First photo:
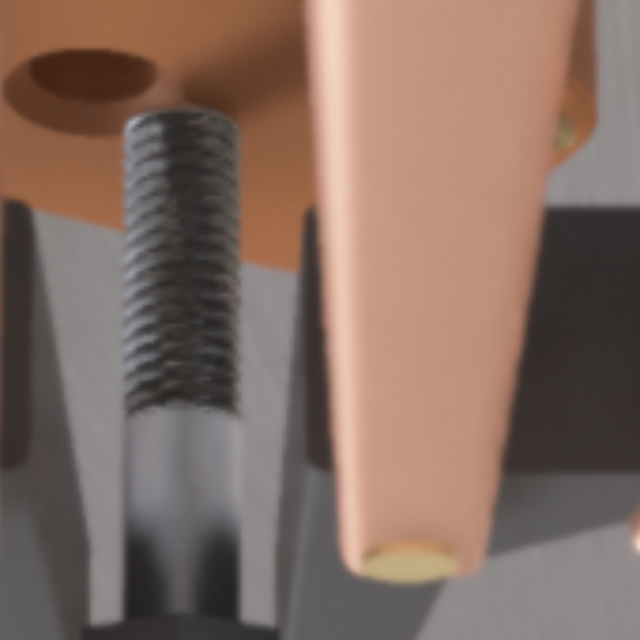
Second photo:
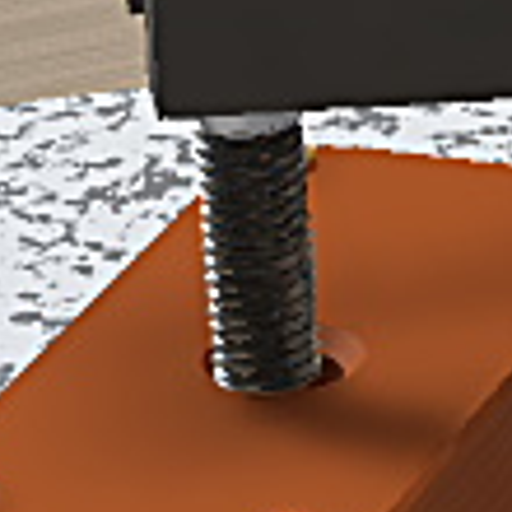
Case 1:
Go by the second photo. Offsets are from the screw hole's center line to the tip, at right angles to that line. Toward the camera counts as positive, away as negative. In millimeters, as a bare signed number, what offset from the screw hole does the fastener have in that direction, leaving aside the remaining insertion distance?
6.0
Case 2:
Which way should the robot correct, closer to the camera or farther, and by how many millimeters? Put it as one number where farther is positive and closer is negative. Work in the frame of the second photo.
+6.0 mm
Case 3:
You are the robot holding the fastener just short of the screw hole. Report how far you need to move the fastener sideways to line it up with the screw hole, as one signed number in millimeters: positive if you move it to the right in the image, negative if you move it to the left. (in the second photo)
+1.3 mm
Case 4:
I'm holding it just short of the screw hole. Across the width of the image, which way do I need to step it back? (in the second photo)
To the right.
